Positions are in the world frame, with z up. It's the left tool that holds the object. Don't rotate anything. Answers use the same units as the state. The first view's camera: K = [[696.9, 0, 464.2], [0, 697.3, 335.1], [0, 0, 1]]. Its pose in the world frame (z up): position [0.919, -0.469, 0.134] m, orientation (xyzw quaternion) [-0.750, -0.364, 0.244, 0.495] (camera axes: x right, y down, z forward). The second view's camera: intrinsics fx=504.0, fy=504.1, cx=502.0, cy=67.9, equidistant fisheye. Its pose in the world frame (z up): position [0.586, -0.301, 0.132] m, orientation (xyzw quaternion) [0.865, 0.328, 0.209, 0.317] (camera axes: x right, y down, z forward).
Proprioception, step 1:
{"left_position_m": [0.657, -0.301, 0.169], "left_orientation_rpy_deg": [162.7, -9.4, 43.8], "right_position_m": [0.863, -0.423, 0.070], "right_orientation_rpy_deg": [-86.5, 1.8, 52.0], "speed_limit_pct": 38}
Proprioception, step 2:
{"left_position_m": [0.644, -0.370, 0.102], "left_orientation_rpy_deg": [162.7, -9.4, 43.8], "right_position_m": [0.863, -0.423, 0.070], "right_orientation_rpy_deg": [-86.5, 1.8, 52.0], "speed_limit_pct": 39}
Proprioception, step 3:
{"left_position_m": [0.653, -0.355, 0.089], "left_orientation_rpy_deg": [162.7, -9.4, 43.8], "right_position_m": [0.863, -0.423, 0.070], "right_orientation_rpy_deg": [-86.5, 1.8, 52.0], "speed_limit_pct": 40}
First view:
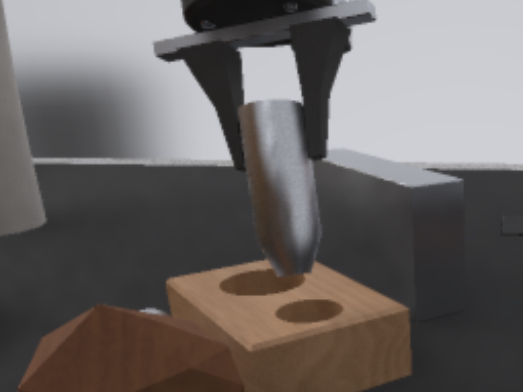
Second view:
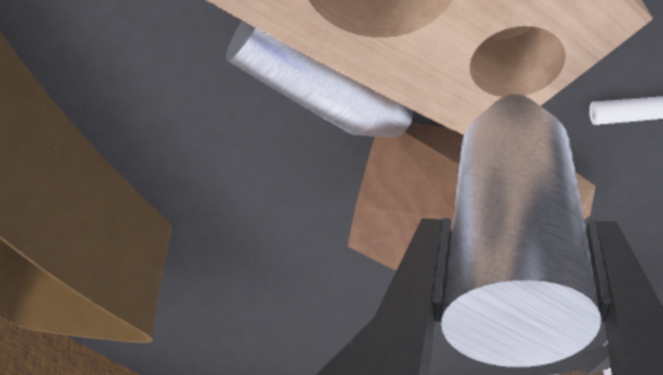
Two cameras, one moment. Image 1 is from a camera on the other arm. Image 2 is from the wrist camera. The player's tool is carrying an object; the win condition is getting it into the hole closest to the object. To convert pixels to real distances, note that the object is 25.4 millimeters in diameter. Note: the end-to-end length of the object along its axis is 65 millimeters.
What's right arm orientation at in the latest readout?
[-86.5, 1.8, 52.0]

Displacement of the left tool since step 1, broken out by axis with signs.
[-0.004, -0.054, -0.080]

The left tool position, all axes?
[0.653, -0.355, 0.089]

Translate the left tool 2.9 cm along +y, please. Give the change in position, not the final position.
[0.000, 0.029, 0.000]
